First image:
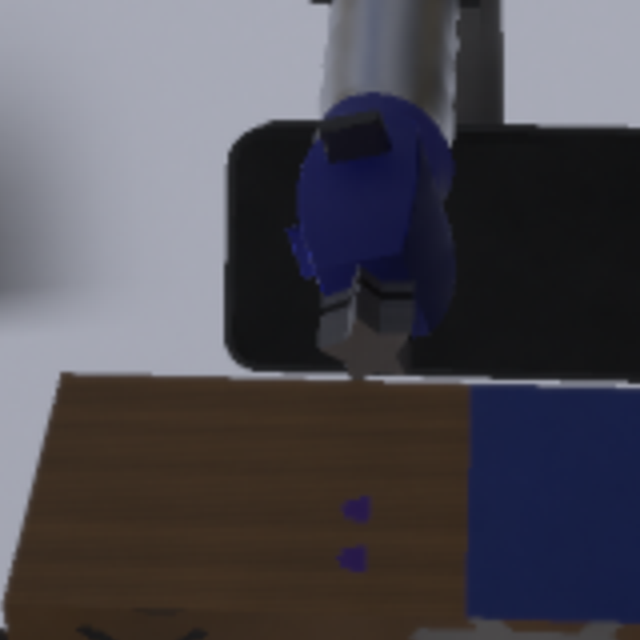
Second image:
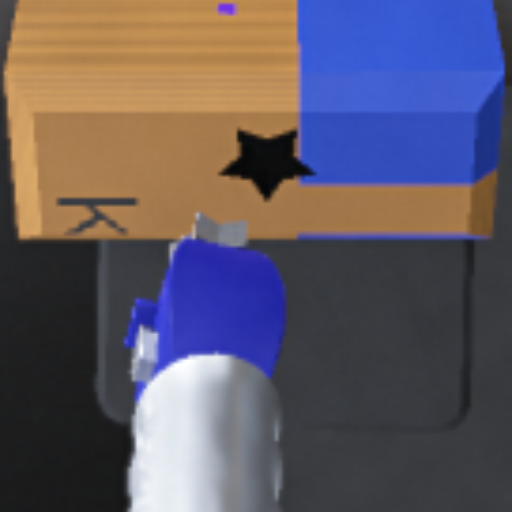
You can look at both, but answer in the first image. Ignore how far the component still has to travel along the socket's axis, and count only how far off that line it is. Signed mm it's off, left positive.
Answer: 4.2 mm

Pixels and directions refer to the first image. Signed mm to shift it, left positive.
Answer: -4.2 mm
